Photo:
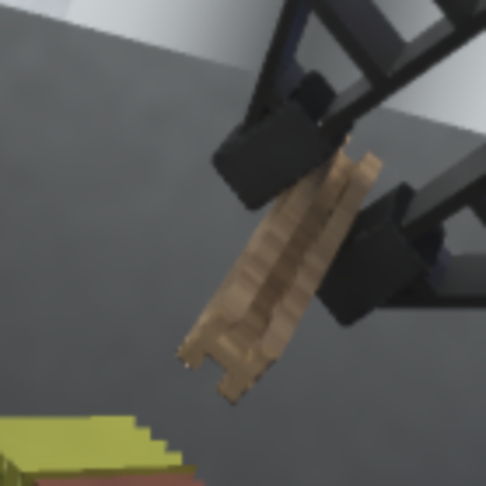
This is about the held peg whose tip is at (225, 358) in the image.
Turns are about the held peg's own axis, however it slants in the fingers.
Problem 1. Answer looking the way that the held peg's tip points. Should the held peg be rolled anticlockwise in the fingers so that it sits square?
Yes
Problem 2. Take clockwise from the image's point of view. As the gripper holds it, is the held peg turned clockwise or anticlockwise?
Anticlockwise
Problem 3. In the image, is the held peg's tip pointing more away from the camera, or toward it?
Toward
